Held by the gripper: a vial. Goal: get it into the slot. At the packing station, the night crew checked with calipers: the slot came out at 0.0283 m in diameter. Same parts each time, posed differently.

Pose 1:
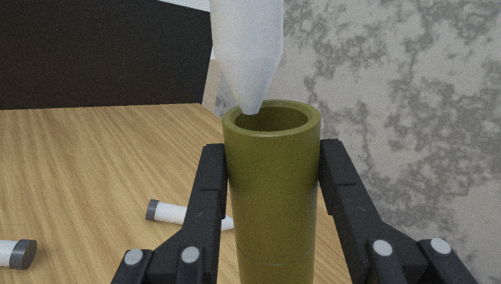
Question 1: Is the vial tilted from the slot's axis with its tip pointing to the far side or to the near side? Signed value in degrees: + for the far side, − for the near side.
-2.3

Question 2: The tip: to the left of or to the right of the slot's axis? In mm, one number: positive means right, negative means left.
-7.8

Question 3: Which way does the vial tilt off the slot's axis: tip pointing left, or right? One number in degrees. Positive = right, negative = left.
-1.4
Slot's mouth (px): (270, 114)
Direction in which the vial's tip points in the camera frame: [0.04, 0.91, 0.40]
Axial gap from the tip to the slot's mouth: 0.3 mm

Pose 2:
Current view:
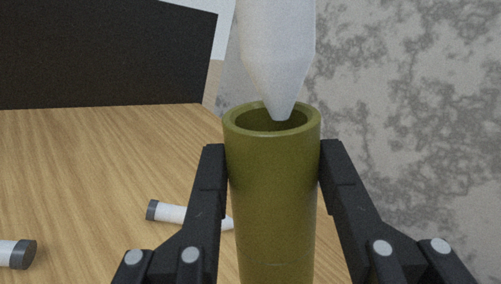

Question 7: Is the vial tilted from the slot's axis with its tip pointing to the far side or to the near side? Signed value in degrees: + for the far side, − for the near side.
-2.2

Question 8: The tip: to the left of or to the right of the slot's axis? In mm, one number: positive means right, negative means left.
3.6

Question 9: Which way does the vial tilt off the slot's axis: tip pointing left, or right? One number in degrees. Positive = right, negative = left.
1.4
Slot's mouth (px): (270, 114)
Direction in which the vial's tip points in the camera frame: [0.08, 0.91, 0.40]
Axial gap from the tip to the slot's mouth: 0.3 mm

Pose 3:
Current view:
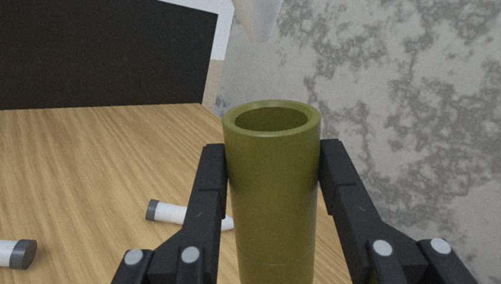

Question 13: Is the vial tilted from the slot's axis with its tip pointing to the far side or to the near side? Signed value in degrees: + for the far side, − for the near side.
0.0

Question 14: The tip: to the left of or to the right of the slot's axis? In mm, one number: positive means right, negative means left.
-3.0

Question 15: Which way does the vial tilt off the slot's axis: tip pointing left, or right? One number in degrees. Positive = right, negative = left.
0.0
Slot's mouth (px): (270, 114)
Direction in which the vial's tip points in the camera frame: [0.06, 0.90, 0.44]
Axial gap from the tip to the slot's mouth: 26.8 mm

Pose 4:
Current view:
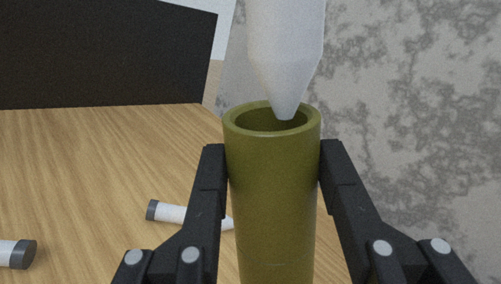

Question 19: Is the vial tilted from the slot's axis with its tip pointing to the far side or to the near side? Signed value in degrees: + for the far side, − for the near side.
-1.1

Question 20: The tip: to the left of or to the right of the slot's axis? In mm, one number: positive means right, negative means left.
5.2

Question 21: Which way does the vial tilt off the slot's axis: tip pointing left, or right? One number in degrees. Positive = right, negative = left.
-0.8
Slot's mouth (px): (270, 114)
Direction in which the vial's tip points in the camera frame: [0.05, 0.90, 0.42]
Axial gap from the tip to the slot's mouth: 0.2 mm

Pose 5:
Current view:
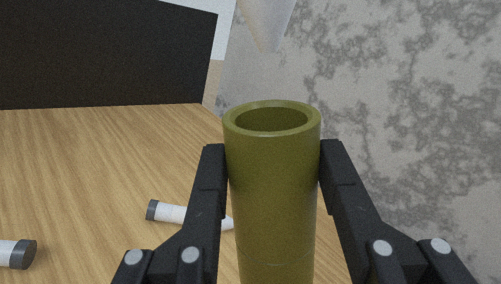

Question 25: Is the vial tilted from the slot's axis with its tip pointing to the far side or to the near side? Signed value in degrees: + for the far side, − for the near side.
0.0

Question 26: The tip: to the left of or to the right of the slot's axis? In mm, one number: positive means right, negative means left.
0.0

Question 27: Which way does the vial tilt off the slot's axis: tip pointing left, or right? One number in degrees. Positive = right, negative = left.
0.0
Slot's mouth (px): (270, 114)
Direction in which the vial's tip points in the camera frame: [0.06, 0.90, 0.44]
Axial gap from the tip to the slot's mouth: 23.5 mm

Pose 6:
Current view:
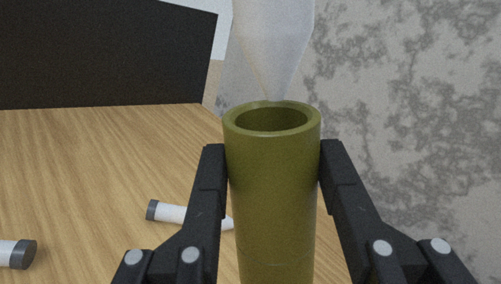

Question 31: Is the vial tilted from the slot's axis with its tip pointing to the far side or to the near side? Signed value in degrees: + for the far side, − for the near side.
0.2

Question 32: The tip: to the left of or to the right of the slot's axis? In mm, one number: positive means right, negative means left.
1.9

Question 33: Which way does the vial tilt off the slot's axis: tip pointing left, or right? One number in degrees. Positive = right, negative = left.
0.1
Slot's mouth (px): (270, 114)
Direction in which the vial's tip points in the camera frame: [0.06, 0.89, 0.44]
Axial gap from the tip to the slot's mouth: 8.4 mm

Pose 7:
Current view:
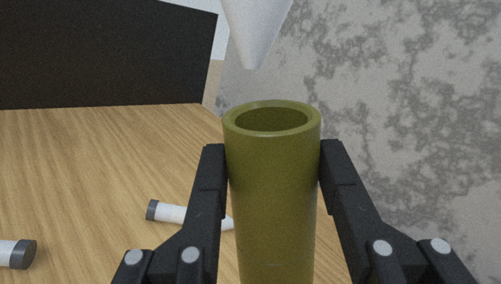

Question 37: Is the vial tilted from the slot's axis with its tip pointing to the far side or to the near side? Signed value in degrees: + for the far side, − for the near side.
-8.1

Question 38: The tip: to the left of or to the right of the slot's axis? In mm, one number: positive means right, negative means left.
-6.1

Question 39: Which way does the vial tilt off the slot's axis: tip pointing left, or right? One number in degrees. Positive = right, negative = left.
-6.3
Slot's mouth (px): (270, 114)
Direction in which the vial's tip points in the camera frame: [-0.05, 0.95, 0.31]
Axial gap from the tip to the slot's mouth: 17.8 mm
